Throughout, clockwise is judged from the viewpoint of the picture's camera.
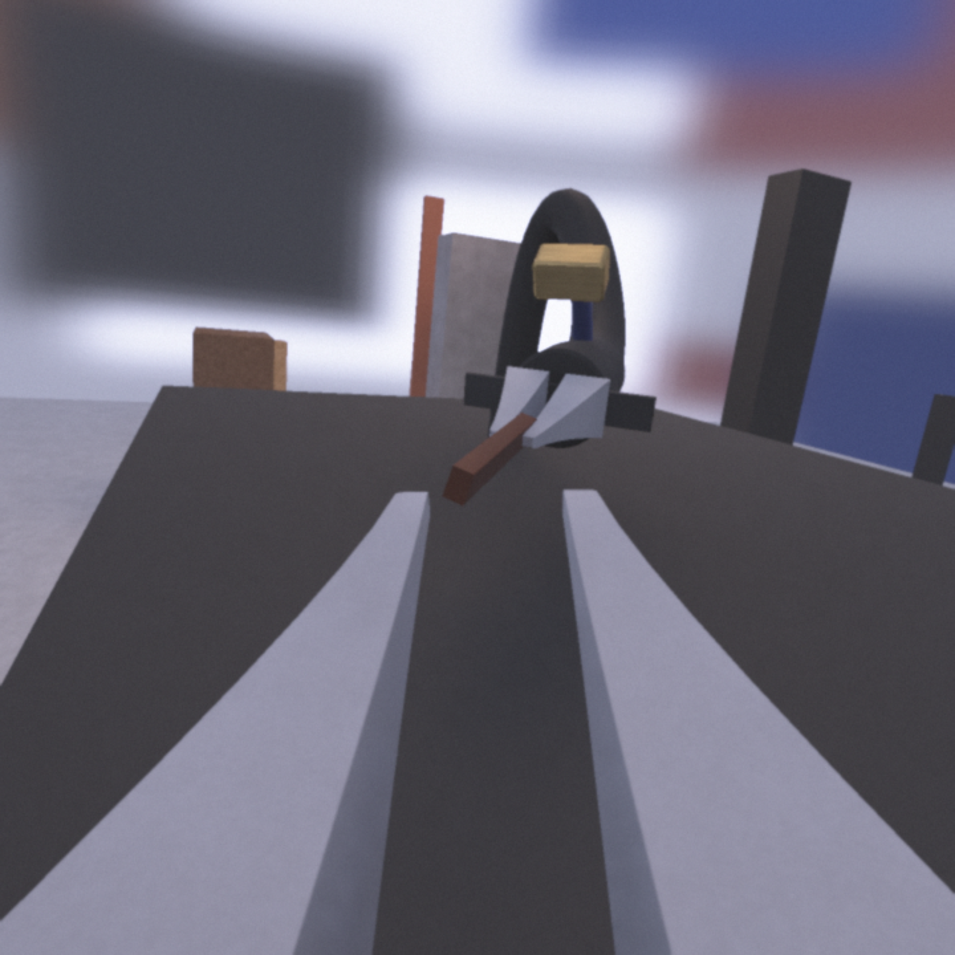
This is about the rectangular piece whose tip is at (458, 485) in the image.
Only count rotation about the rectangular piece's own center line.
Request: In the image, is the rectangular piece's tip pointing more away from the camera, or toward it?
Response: toward
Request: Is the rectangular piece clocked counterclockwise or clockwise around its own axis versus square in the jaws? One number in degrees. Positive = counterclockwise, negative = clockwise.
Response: -15
